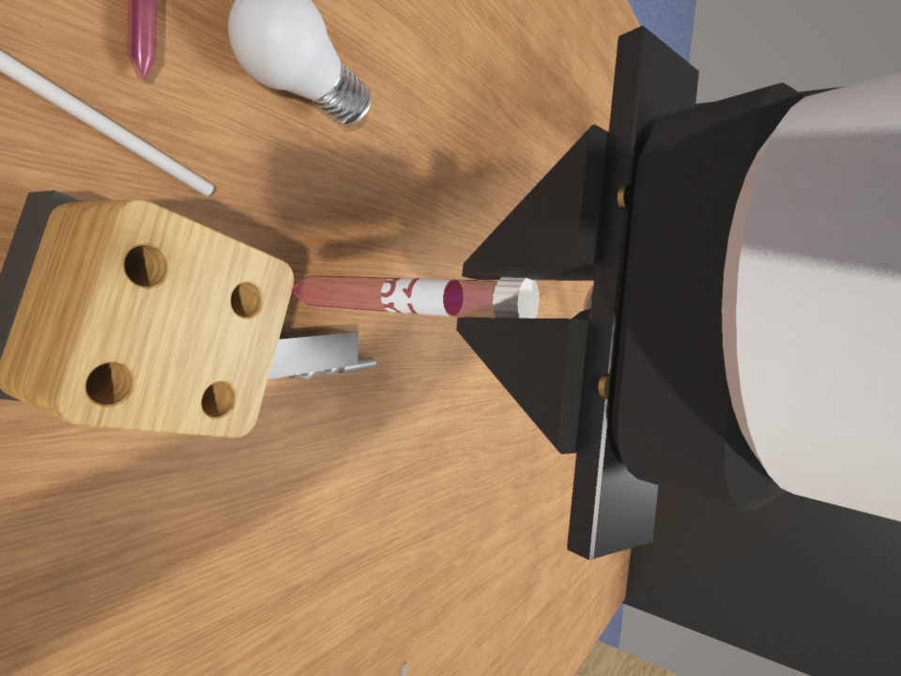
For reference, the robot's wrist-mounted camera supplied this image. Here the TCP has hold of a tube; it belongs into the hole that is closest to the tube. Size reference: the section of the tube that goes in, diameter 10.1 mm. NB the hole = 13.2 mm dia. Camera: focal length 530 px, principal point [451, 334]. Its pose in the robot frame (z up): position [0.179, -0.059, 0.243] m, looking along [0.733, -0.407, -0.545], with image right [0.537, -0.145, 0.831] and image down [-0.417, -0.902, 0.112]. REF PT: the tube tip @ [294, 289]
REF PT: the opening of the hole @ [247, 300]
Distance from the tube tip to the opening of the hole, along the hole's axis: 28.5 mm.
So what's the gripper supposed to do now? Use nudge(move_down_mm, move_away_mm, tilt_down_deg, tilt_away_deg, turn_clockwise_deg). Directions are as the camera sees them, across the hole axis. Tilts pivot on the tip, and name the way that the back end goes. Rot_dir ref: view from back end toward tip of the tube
nudge(5.5, 2.7, 2, 0, 0)
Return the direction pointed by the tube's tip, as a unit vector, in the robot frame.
[-0.02, -0.03, -1.00]
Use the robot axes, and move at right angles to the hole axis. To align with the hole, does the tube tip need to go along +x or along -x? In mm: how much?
0.0 mm
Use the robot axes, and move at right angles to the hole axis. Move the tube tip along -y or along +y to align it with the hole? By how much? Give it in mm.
-y, 6.2 mm
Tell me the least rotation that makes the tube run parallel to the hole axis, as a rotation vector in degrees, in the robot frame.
[2, -1, 0]
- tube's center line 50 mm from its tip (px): [410, 295]
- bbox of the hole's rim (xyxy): [231, 282, 262, 317]
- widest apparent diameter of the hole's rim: 35 px
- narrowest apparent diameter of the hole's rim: 31 px
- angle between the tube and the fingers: 18.4 degrees
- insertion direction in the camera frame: [-0.83, -0.11, 0.54]
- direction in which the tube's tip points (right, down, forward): [-0.84, -0.08, 0.54]
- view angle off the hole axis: 35.7 degrees
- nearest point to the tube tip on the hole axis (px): [298, 306]
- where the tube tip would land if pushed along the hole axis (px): [242, 284]
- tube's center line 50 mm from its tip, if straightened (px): [409, 301]
